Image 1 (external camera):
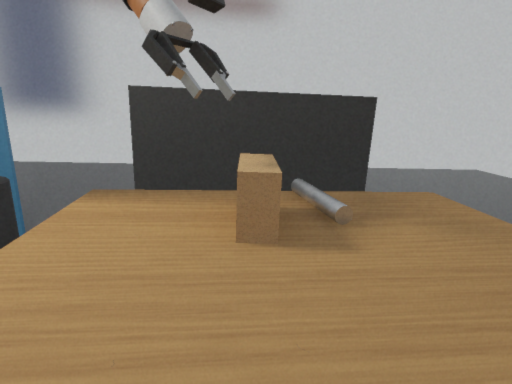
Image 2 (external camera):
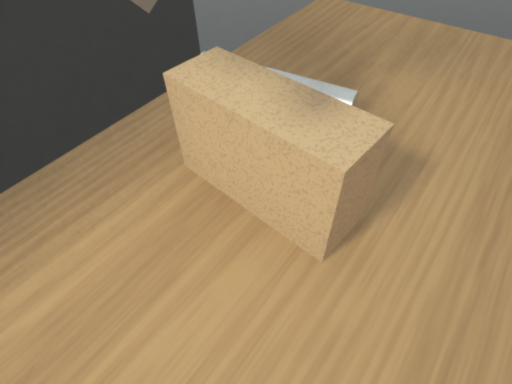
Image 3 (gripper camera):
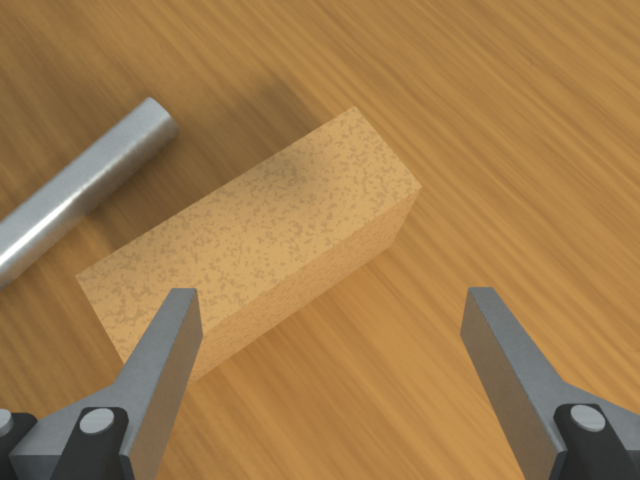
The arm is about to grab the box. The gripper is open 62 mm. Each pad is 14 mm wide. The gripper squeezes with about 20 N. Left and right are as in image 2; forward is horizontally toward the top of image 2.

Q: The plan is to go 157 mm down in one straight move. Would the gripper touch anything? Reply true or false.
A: false
